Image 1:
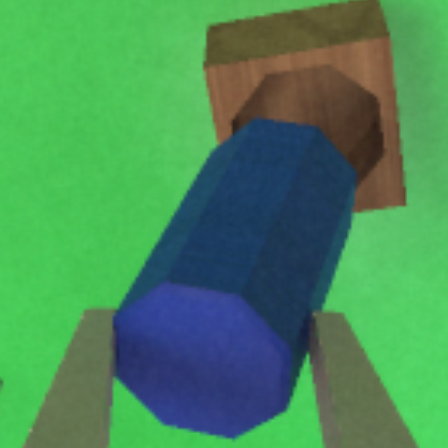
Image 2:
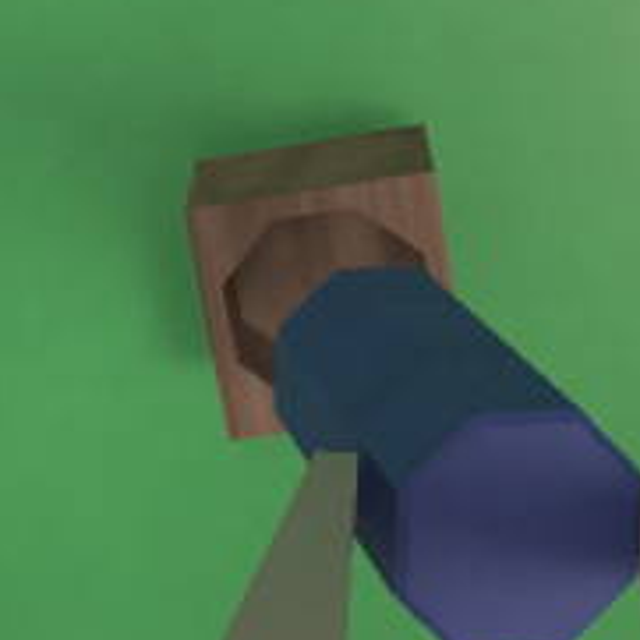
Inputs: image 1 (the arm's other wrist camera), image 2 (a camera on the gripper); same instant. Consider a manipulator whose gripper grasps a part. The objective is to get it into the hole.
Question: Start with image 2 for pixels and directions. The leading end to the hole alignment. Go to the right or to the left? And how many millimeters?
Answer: 6 mm left
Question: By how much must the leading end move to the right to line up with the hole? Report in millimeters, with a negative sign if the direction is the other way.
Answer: -6
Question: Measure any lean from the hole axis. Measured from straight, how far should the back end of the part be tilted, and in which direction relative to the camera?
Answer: 2.5°, away from the camera
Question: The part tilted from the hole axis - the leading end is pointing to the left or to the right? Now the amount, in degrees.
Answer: 14.1 degrees left
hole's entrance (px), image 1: (308, 138)
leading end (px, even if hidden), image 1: (283, 185)
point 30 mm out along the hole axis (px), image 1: (314, 205)
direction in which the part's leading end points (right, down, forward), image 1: [0.29, -0.57, 0.77]
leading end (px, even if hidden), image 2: (372, 363)
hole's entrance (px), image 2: (329, 309)
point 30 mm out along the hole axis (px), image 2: (332, 391)
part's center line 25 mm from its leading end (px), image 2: (429, 429)
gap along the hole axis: 21 mm
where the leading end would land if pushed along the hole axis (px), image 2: (367, 307)
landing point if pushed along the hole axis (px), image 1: (280, 140)
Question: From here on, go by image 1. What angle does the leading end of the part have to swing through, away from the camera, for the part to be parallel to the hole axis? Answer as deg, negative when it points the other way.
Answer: 2.0
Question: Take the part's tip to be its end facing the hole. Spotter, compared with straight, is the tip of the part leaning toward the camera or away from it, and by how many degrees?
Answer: Toward the camera, 2.0°
